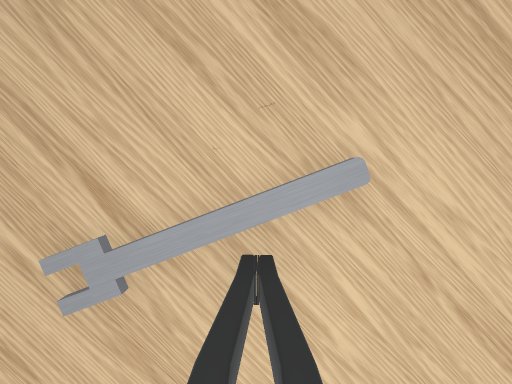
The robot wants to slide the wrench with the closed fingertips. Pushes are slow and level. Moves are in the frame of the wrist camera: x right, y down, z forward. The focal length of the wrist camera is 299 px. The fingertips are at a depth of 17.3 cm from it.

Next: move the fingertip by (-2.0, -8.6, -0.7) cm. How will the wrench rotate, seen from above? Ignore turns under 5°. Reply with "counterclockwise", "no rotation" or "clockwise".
counterclockwise
